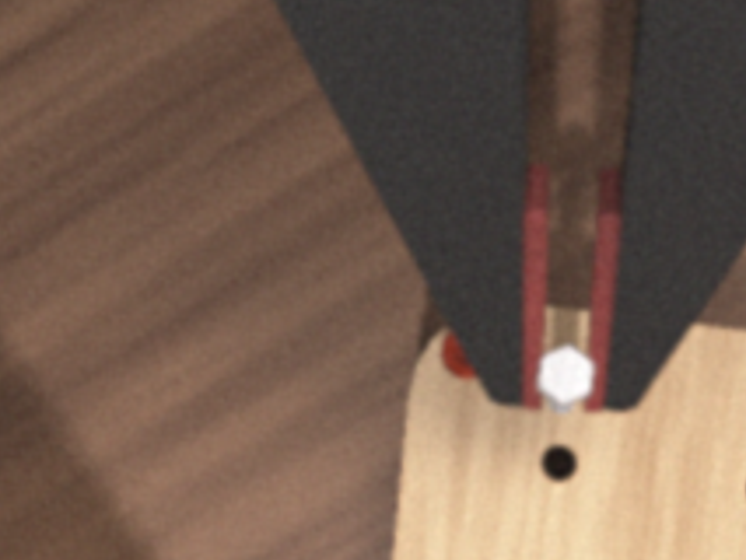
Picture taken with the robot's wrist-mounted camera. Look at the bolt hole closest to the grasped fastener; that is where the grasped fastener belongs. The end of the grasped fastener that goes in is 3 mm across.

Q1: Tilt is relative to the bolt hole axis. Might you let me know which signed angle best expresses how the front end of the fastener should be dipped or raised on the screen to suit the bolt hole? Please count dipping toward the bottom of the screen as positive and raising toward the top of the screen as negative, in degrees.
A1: -6°

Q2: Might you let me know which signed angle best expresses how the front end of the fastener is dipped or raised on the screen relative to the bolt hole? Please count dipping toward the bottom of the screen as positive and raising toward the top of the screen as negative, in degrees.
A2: +6°

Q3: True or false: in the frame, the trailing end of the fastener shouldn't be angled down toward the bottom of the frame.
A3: False

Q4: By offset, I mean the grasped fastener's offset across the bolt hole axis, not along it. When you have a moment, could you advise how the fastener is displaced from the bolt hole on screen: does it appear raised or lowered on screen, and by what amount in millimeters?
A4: Raised, 6.5 mm

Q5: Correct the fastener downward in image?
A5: Yes

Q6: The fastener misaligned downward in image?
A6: No
